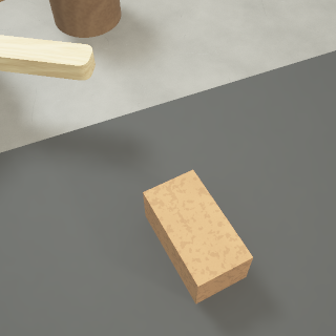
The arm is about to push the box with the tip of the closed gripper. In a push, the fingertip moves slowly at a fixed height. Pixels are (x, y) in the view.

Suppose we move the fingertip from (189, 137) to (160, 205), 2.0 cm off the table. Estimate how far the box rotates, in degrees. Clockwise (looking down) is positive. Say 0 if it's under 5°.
-20
